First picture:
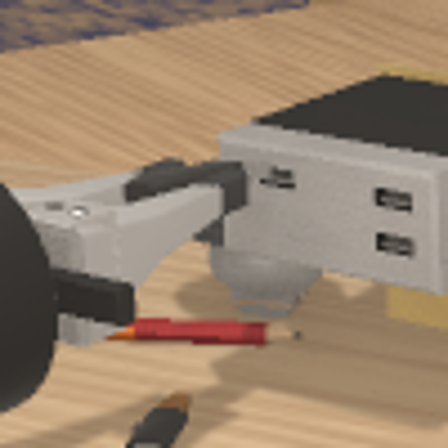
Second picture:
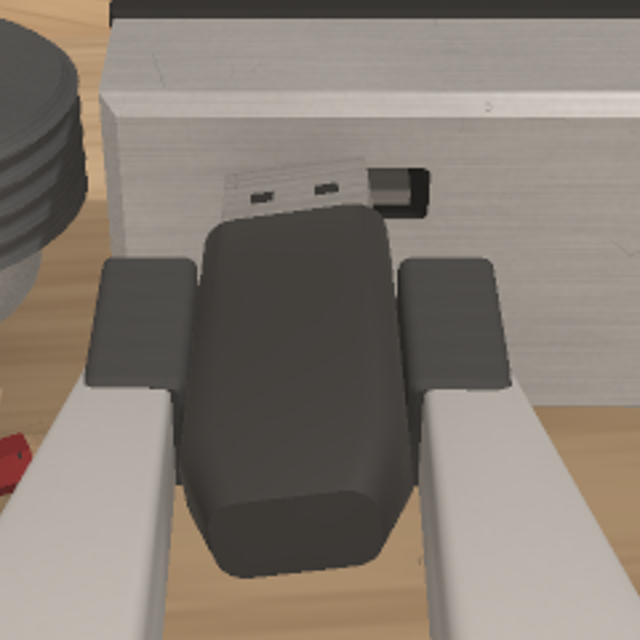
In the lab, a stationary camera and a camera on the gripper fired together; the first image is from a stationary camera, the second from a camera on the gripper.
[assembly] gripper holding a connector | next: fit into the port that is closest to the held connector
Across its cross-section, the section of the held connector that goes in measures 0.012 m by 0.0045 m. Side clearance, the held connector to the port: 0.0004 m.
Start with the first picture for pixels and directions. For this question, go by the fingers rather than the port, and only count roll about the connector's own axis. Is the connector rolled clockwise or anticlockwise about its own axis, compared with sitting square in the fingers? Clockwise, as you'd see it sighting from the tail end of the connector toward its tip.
Anticlockwise
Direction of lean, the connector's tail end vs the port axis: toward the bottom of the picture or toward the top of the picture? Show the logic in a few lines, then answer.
Tip at x=255, y=169
30 mm back along its center line: x=182, y=184
If it were straight, that would be at x=183, y=196
The difference has a component of 11.5 px toward the top of the picture
At about 3.74 px/mm, that's 11.5 / 3.74 = 3.1 mm
Its tail end leans asin(3.1 / 30) = 6° that way, so its tip points toward the bottom of the picture
So: Up
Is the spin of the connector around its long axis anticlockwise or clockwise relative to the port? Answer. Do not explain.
Anticlockwise
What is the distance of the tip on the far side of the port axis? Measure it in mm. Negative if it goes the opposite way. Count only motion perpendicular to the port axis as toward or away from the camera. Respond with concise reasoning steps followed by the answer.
The first picture: tip at x=255, y=169, port at x=276, y=177
The second picture: tip at x=298, y=187, port at x=356, y=193
Let g be the gap along the axis, d the offset away from the first picture's camera, and s the offset downward in the first picture
s ≈ -4.2 mm
In the first picture it looks 4.6 mm out along the axis: 0.68 g + 0.73 d = 4.6
In the second picture it looks -4.9 mm across the axis (right is positive): -0.94 d + 0.34 s = -4.9
Solving: g = 2.8 mm, d = 3.7 mm
So: 3.7
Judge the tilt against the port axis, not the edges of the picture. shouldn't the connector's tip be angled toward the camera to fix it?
yes
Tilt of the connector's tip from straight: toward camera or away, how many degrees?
Away, 2°
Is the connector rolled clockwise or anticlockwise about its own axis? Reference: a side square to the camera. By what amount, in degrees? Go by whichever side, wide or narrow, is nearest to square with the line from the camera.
Unclear from this view: probably between 36 degrees clockwise and 3 degrees clockwise. I'd look again from closer, or from another side.
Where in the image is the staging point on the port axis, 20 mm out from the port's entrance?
x=229, y=195
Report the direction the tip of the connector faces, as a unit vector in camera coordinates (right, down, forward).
[0.54, -0.19, 0.82]
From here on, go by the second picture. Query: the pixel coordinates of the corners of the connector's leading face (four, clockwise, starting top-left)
x=224, y=173, x=365, y=154, x=371, y=201, x=233, y=220
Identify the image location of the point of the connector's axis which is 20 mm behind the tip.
x=297, y=304
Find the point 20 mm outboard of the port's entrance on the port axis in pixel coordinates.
x=362, y=331
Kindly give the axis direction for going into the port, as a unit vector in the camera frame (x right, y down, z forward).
[0.02, -0.61, 0.79]
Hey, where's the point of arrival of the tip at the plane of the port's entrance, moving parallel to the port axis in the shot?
x=298, y=169
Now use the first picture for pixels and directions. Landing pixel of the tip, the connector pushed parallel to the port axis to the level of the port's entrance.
x=262, y=166
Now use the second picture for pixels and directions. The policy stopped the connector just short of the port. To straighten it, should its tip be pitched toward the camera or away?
Its tip should be pitched toward the camera.
